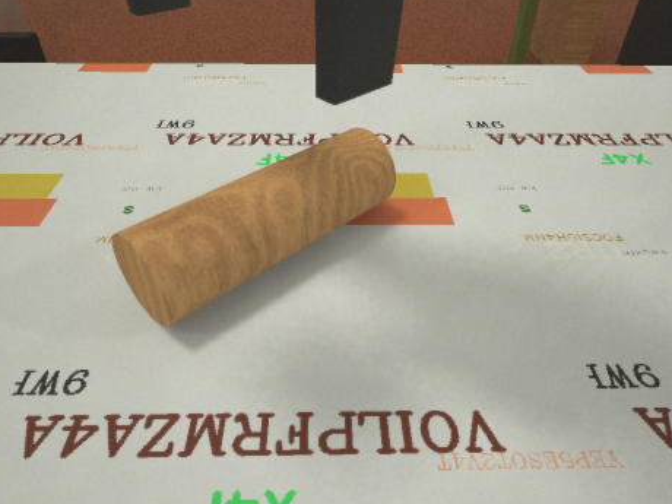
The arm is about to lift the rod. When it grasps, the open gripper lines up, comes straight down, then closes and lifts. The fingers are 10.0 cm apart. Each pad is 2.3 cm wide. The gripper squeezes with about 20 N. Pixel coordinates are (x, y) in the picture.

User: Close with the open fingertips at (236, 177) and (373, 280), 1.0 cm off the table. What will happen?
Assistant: It's held firmly, and lifts cleanly.
